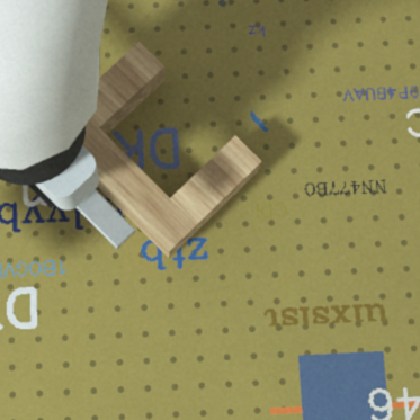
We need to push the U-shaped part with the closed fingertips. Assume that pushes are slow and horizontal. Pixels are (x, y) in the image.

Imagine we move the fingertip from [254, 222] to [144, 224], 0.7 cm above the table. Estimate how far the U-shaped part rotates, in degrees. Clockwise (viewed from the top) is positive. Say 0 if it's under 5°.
21
